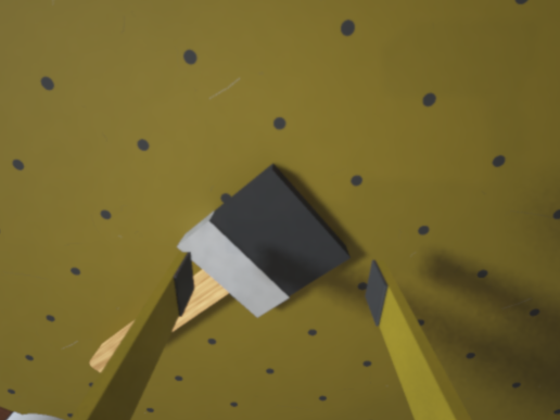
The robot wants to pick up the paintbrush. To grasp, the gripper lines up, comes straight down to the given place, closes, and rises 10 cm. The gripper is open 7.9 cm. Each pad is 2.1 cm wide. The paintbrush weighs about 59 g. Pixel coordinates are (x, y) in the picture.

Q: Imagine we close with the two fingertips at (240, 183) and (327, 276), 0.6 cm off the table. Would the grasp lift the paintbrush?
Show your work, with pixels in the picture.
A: Way in: clear.
The fingers overlap it by 0.6 cm from their tips.
Width at the pads: 6.7 cm
Once gripped, the pads press on it head-on.
Weight: about 59 g
Center of mass: (223, 275), 5.0 cm horizontally from the middle of where it's gripped
The pads can hold that.
Answer: Yes.
